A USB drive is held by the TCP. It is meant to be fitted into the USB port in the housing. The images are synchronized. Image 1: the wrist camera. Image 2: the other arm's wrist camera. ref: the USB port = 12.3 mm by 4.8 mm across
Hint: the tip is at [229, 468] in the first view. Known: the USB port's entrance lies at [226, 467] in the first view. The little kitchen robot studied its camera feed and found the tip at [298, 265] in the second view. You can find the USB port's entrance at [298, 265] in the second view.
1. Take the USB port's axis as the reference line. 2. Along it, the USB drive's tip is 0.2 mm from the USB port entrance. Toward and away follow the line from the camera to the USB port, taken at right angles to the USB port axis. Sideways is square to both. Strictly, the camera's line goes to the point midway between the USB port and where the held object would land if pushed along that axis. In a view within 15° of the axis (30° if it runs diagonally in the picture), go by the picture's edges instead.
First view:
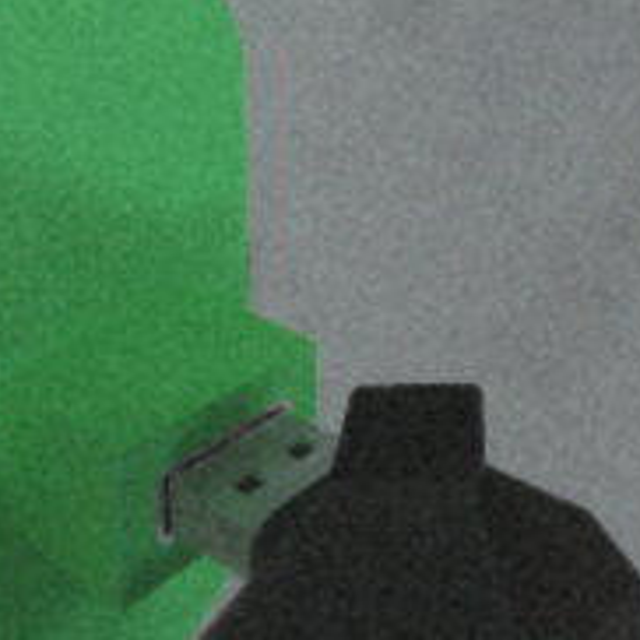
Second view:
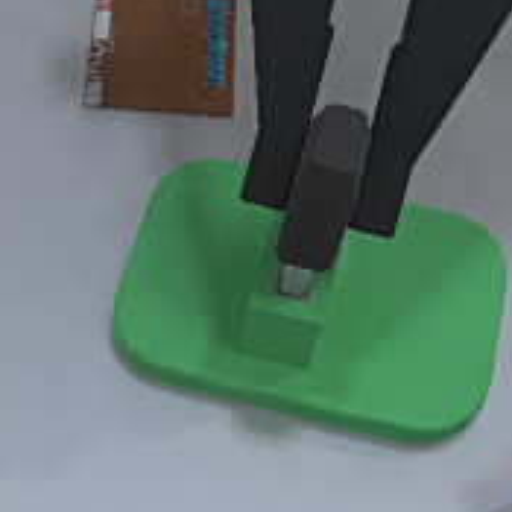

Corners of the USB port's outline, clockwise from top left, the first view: [162, 478], [283, 403], [284, 457], [163, 537]
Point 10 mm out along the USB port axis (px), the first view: [311, 518]
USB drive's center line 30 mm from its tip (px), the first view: [523, 630]
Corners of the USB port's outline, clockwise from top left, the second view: [292, 232], [320, 239], [305, 299], [276, 292]
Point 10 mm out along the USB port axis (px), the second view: [307, 233]
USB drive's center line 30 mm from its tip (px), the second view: [332, 161]
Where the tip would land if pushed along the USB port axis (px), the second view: [298, 266]
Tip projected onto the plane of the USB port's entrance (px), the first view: [227, 467]
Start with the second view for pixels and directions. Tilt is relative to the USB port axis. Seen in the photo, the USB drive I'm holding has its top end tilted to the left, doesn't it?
No
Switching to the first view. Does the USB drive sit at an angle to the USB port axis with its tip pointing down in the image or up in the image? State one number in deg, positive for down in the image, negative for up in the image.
1.4
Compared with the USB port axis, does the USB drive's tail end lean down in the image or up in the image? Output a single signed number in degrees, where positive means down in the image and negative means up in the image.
-1.4
